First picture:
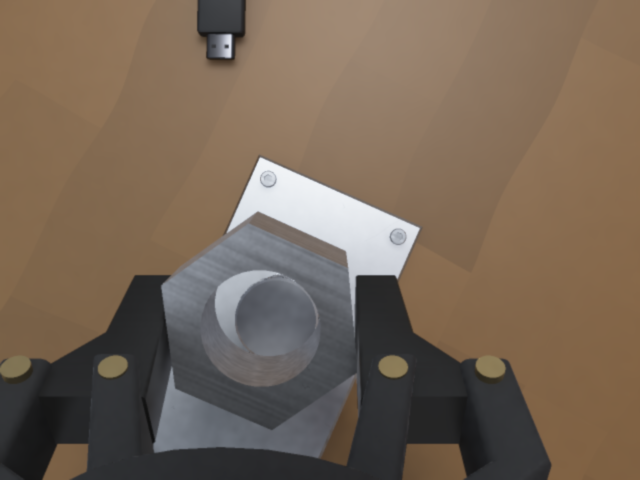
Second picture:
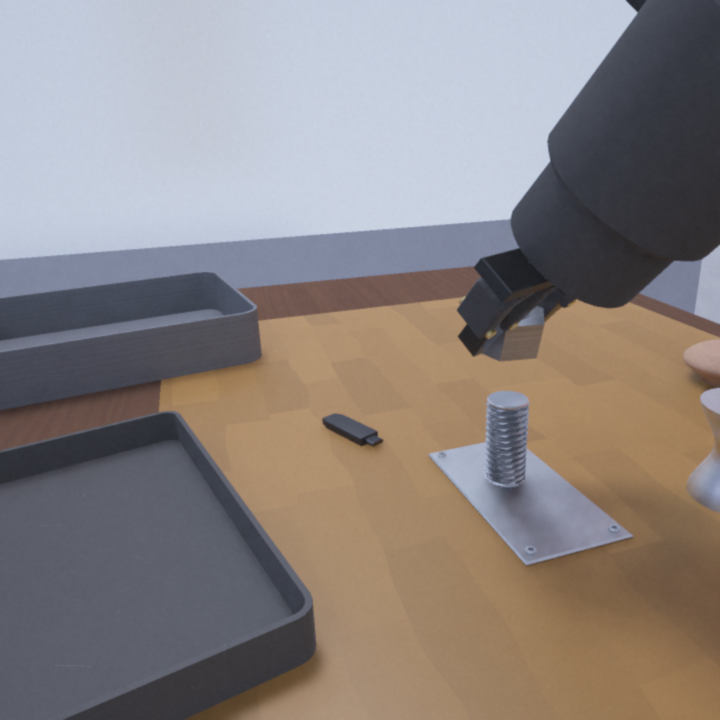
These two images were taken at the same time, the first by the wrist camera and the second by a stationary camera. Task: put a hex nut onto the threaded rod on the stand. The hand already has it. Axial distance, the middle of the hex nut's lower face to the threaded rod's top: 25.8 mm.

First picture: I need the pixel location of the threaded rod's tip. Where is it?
[276, 320]
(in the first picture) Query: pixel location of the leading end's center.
[268, 304]
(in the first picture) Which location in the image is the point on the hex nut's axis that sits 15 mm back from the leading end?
[261, 326]
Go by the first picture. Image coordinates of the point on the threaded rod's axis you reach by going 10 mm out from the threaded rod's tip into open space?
[273, 324]
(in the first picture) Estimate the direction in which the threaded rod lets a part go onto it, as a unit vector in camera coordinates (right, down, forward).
[0.00, 0.01, 1.00]
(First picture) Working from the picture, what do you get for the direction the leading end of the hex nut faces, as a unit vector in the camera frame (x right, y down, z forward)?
[0.00, -0.17, 0.99]
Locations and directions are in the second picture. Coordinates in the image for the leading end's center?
[500, 344]
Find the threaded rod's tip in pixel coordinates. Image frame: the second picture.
[508, 398]
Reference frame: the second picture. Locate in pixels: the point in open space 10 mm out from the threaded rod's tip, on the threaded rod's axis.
[508, 378]
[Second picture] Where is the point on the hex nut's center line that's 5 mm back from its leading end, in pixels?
[502, 334]
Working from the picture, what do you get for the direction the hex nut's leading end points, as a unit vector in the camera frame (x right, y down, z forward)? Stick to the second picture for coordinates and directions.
[-0.08, 0.88, 0.46]
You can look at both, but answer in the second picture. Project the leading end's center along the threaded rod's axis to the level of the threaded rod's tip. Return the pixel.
[499, 395]
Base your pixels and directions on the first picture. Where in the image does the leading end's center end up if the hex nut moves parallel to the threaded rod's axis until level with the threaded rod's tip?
[277, 296]
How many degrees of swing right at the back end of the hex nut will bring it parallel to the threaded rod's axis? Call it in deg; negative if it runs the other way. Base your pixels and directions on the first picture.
0.0
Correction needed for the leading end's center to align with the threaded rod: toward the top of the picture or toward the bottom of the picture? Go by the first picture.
Down
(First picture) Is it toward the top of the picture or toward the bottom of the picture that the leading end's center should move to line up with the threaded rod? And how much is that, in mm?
Down, 5 mm
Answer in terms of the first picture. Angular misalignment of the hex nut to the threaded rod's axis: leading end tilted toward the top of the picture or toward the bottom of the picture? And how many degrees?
Up, 10.3°
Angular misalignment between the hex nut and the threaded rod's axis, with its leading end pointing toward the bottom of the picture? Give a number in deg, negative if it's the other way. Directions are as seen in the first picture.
-10.3
